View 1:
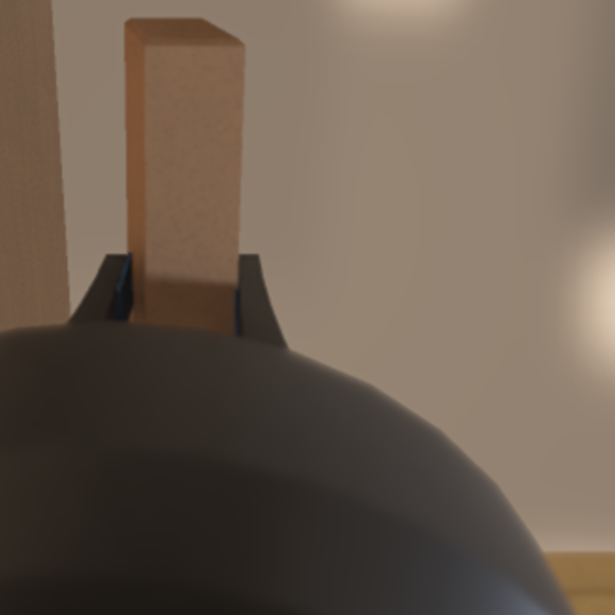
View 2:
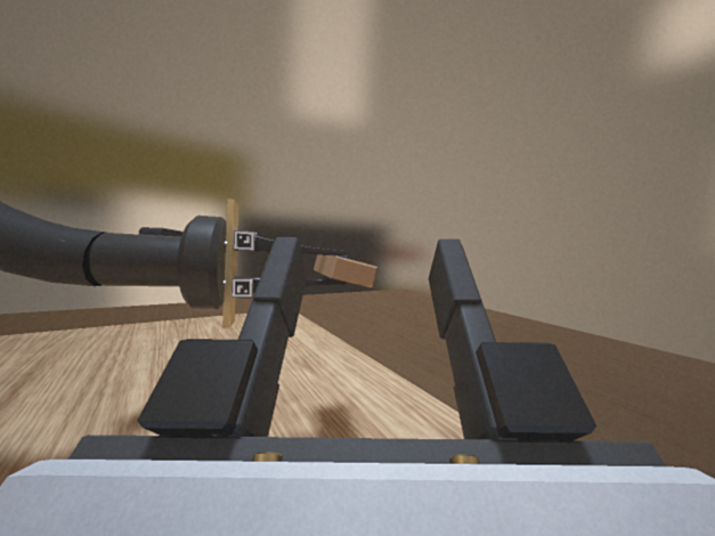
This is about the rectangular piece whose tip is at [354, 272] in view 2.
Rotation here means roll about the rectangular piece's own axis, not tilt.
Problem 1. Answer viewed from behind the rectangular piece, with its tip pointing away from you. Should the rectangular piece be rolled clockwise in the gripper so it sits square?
yes
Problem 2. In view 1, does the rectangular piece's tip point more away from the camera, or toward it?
away
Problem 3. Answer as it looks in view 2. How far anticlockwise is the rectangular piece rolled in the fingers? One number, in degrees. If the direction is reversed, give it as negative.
-12
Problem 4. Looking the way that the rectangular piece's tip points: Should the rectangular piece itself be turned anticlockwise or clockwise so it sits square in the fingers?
clockwise
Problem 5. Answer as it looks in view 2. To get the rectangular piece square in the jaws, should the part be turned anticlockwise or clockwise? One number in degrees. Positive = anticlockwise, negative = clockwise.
12
